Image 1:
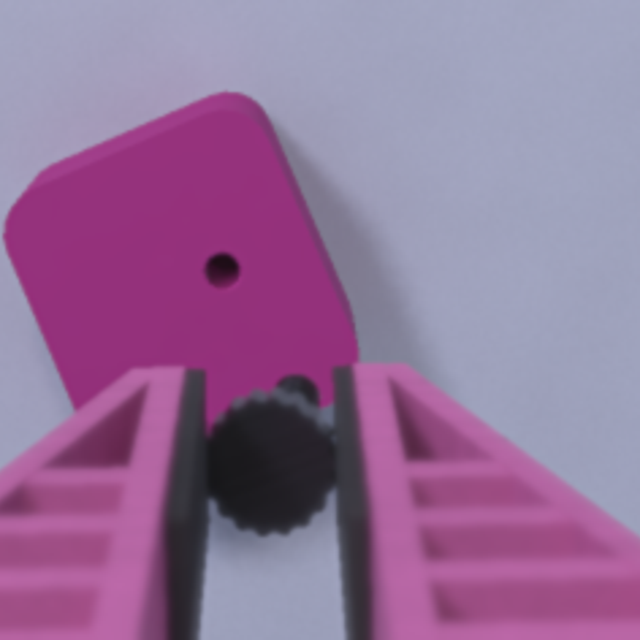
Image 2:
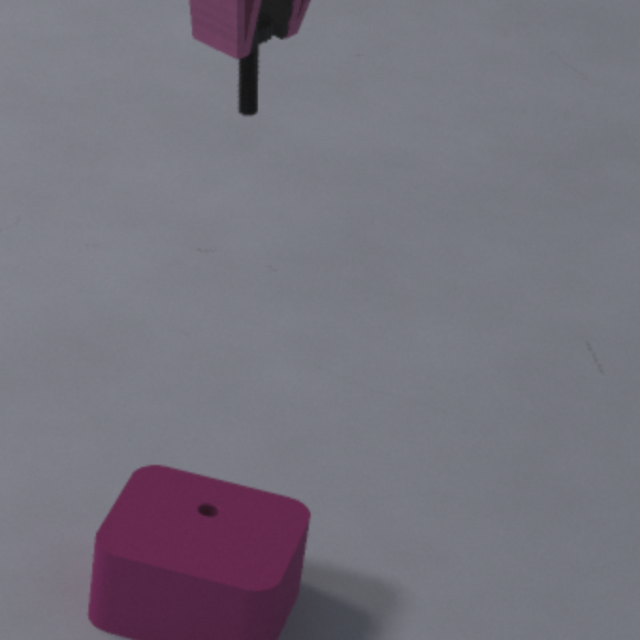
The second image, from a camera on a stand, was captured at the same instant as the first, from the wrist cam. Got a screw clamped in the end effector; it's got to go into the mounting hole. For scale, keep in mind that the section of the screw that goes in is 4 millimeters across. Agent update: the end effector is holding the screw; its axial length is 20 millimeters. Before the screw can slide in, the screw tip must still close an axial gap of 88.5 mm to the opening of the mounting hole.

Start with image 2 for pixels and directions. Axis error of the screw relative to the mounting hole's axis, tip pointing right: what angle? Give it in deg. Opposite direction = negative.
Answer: 6
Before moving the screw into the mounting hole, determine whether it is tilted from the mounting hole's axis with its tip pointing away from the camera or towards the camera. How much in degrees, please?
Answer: away, 4°
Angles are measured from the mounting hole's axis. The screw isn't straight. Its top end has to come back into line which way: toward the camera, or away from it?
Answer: away
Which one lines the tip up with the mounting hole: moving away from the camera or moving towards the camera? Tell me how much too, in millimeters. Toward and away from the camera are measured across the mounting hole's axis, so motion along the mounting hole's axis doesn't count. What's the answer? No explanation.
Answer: towards, 12 mm
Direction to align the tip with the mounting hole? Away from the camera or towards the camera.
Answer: towards
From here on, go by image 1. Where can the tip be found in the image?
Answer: [297, 397]
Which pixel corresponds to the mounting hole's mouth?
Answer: [222, 271]
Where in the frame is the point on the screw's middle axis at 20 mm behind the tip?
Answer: [267, 466]
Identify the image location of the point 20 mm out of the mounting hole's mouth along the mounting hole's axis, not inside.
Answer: [217, 308]
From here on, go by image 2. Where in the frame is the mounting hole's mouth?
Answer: [209, 509]
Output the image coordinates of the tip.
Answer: [248, 111]
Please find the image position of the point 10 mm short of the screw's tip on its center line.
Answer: [248, 67]
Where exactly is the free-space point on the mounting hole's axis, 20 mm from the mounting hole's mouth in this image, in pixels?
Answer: [218, 432]
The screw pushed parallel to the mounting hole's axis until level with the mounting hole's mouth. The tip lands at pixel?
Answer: [203, 477]
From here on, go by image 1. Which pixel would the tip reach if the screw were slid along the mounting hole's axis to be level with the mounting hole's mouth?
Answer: [291, 201]
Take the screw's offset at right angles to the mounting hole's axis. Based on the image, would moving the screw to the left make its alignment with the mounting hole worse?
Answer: No
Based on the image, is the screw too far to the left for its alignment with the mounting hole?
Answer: No
